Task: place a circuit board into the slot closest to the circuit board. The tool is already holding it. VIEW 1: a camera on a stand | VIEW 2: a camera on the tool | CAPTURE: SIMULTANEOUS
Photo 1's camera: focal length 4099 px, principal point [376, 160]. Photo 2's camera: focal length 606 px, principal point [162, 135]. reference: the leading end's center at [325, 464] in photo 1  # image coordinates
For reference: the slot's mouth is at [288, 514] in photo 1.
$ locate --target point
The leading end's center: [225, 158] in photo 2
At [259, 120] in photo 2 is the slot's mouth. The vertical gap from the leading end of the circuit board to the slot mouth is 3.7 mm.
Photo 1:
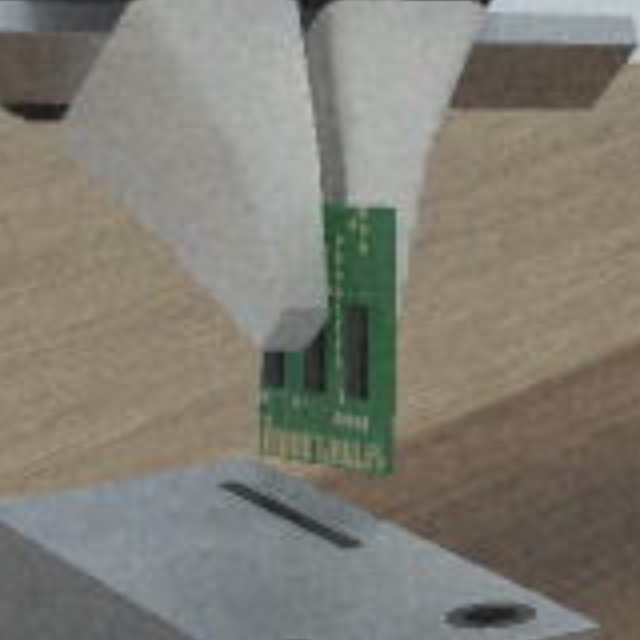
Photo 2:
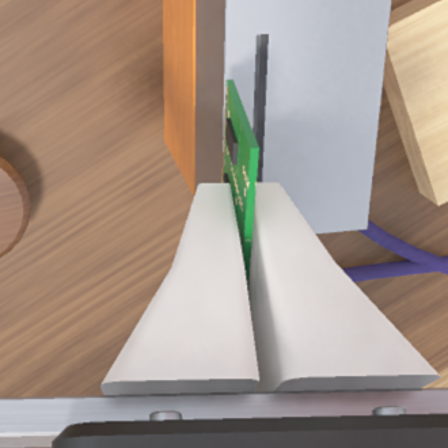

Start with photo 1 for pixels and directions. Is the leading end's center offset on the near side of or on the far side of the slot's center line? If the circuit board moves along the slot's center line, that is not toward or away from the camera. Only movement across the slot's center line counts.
far side

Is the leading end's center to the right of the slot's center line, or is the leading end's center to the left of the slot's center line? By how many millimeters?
right, 5.5 mm

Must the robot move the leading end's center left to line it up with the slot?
yes

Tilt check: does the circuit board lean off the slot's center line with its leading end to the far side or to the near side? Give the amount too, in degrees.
near side, 9 degrees

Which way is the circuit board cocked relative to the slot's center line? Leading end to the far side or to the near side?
near side
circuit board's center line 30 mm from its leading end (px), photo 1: [327, 248]
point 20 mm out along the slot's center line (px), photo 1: [277, 370]
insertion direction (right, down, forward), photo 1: [0.07, 0.98, 0.17]
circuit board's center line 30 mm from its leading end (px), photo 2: [243, 227]
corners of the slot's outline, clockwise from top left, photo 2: [256, 34], [268, 33], [261, 199], [250, 200]
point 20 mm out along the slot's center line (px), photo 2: [287, 147]
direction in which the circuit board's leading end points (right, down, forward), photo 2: [-0.03, -0.43, 0.90]
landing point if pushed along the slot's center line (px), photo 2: [221, 153]
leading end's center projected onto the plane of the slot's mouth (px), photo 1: [327, 490]

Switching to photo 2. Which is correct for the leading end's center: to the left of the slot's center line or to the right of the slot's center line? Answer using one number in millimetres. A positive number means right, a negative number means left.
-9.4

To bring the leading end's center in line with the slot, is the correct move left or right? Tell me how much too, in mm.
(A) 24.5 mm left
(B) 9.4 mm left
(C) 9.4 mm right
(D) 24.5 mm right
C

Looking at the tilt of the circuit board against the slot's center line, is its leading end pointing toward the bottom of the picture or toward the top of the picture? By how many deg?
up, 7 degrees

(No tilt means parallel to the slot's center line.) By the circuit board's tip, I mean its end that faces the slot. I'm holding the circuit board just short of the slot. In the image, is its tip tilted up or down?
Up
